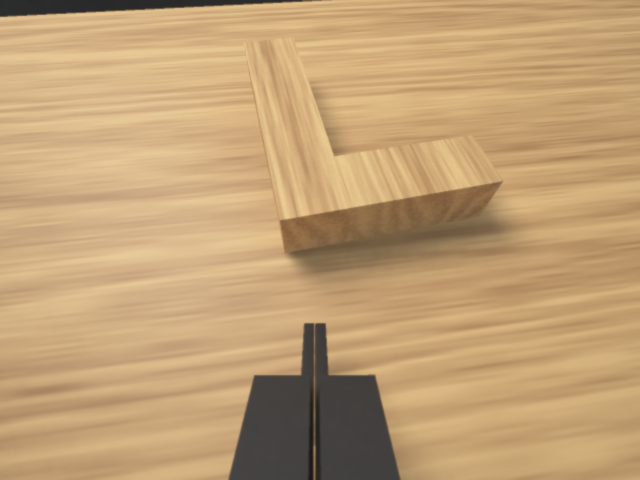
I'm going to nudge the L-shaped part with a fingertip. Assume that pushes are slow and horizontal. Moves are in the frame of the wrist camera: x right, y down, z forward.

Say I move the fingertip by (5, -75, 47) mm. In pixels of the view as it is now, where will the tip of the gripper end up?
(327, 155)

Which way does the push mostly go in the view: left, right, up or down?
up

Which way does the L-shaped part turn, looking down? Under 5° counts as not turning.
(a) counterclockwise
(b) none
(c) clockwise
b

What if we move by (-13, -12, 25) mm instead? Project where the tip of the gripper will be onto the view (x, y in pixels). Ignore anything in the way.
(285, 291)
